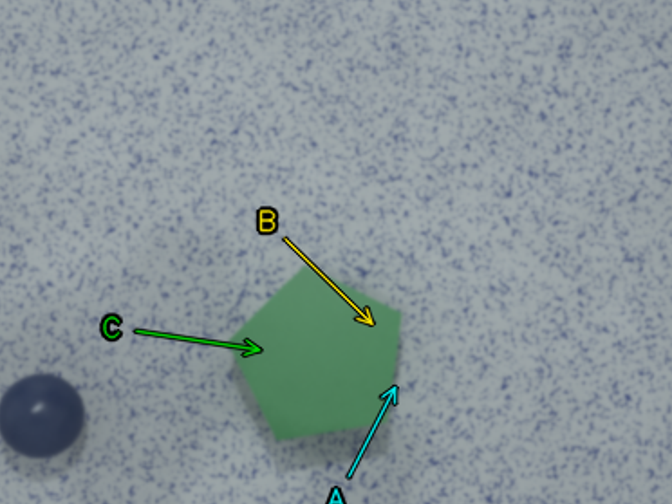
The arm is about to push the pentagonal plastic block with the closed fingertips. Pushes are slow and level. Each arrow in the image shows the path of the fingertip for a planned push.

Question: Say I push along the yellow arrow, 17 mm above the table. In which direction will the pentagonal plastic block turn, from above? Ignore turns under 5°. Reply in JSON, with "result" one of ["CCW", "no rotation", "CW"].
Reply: {"result": "CW"}
